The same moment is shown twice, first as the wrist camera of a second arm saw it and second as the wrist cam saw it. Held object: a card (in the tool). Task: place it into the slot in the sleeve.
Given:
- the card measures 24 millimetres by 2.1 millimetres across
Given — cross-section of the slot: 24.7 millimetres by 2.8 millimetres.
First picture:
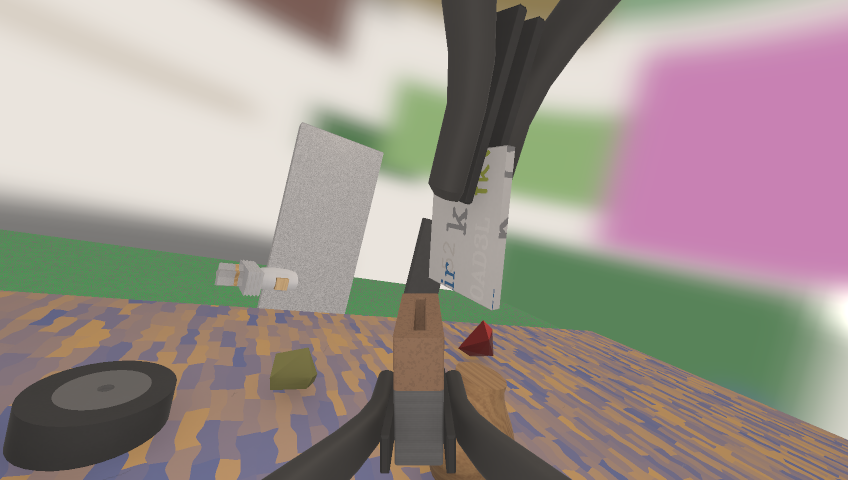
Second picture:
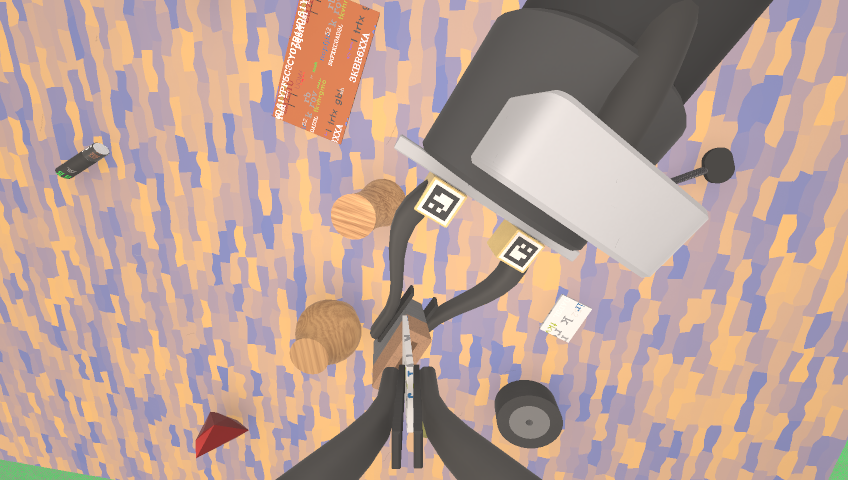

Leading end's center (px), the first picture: [459, 291]
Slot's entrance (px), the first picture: [419, 311]
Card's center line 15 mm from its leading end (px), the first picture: [463, 228]
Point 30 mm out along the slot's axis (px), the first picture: [419, 210]
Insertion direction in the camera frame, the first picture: [0.00, 0.99, 0.13]
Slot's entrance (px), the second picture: [401, 363]
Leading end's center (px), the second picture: [405, 342]
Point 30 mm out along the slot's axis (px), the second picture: [407, 418]
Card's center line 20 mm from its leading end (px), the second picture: [407, 374]
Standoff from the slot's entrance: 11.6 mm
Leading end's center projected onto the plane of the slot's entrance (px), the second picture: [402, 326]
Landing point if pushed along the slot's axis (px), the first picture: [458, 338]

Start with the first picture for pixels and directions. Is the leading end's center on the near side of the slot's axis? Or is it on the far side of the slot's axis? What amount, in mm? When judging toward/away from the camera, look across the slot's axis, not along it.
Near side, 16.9 mm

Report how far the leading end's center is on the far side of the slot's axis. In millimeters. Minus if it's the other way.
-16.9

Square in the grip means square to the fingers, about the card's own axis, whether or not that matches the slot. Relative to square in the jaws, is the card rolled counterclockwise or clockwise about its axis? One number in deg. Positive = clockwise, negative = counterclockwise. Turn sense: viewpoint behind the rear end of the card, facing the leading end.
0

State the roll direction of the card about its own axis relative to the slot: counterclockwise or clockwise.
Counterclockwise

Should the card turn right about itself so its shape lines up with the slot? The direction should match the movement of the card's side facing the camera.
No

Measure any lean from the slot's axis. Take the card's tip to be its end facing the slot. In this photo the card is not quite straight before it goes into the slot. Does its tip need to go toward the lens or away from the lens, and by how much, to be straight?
Toward the lens, 2°

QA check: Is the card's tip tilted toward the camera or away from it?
The tip is tilted 2° away from the camera.

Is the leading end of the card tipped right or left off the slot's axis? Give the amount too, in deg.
Left, 3 deg

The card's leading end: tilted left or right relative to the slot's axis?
Left
